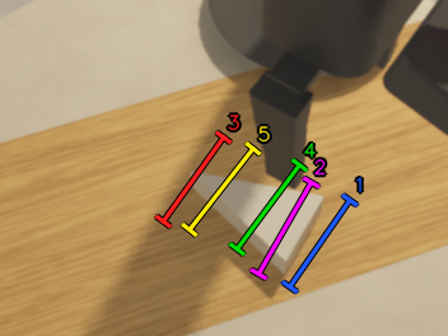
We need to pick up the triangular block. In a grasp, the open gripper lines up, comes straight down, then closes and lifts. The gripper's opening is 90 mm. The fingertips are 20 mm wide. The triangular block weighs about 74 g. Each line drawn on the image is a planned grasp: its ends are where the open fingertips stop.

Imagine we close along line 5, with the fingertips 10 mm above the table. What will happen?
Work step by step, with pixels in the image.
Open fingertips: (189, 229) and (253, 148)
Way in: clear.
The fingers overlap it by 15 mm from their tips.
Width at the pads: 20 mm
Once gripped, the pads press on it about 15° from head-on.
Weight: about 74 g
Center of mass: (265, 216), 43 mm horizontally from the middle of where it's gripped
The pads can hold that.
Answer: It's held firmly, and lifts cleanly.
